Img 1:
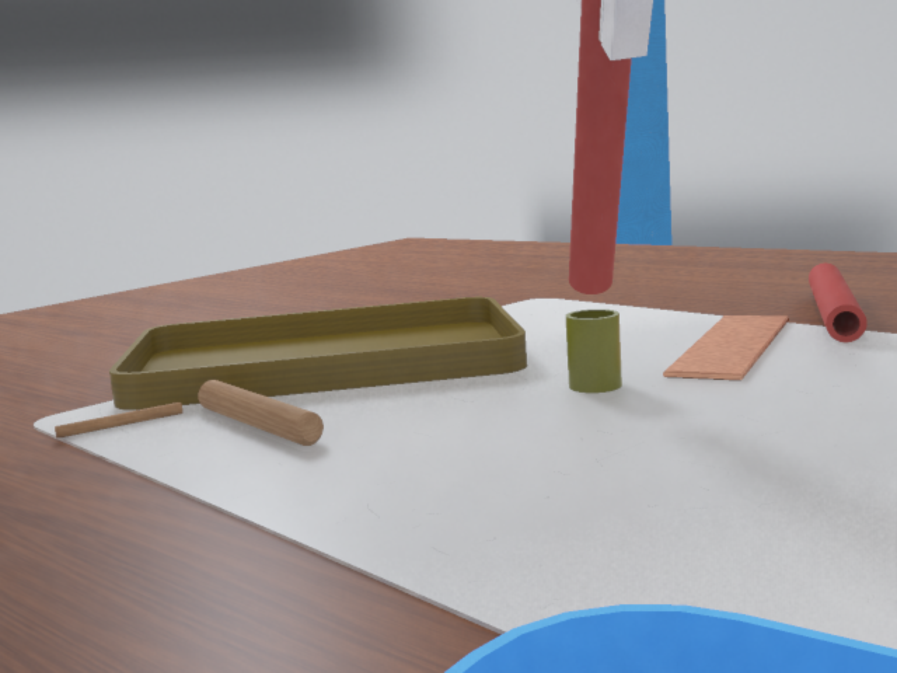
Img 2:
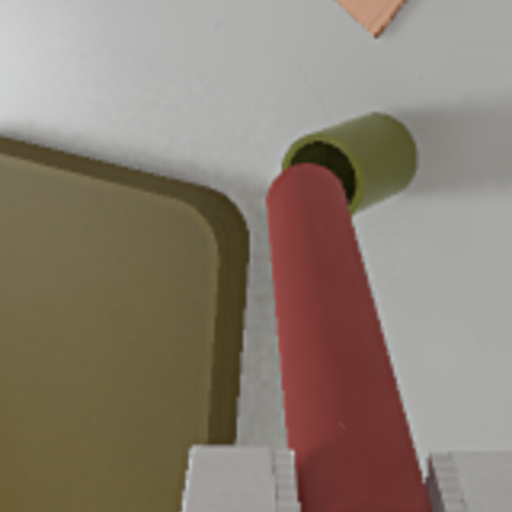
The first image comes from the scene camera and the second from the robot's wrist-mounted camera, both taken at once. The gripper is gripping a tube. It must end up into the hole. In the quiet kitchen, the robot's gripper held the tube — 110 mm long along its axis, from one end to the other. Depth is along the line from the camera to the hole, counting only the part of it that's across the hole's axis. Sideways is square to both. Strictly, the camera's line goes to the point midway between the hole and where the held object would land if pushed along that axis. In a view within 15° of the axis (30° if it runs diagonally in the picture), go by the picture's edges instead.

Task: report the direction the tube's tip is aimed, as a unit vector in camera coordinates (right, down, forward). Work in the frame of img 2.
[0.00, -0.31, 0.95]

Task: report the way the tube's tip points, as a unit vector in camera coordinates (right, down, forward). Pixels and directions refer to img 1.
[0.05, 0.71, 0.70]

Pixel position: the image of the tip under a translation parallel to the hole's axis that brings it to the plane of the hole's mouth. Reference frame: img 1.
x=592, y=316

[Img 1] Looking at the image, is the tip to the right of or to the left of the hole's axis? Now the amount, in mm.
0 mm

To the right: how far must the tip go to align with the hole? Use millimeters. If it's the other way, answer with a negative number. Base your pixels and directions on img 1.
0

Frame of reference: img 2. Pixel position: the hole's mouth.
x=321, y=179

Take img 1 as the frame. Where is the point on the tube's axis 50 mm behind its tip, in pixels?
x=598, y=161

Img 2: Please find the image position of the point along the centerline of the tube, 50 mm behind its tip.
x=325, y=313

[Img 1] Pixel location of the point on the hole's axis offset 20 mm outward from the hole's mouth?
x=589, y=258

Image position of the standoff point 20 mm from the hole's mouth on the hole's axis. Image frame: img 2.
x=271, y=200

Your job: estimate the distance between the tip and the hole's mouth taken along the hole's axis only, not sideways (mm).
13 mm

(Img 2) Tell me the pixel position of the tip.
x=305, y=201

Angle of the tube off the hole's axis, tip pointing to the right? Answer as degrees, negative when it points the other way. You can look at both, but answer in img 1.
-5

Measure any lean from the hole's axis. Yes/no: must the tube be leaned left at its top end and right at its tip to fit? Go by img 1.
yes

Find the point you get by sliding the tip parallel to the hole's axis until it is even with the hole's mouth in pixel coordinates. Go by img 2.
x=336, y=187

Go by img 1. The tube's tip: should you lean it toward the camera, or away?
toward

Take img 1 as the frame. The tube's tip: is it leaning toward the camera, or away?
away

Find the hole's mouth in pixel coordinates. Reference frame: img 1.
x=592, y=314

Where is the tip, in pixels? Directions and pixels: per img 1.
x=590, y=279

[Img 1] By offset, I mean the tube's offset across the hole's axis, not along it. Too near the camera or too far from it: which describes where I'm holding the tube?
Too near the camera.

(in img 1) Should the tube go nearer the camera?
No

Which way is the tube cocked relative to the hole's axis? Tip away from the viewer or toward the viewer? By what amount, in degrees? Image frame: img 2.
away, 27 degrees

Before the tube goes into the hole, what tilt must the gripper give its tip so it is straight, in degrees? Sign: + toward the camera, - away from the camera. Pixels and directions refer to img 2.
+27°
